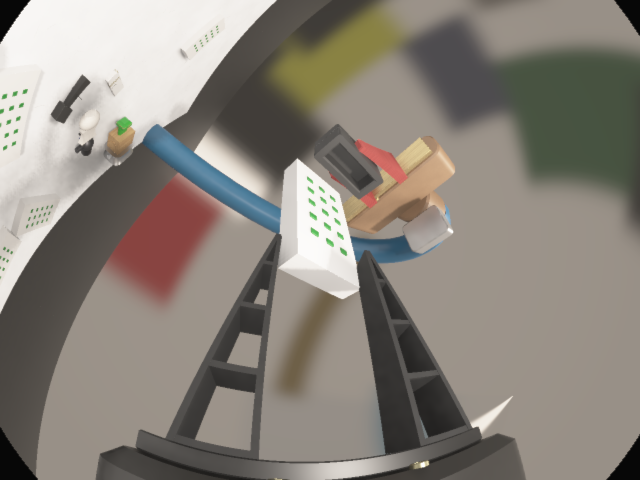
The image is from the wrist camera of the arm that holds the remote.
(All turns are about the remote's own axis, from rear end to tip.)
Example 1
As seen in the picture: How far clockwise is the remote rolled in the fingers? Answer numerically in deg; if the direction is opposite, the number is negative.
+31
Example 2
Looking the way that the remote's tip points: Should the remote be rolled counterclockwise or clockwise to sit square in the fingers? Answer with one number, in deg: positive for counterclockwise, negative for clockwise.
+31
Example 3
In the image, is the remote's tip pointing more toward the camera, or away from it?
Away
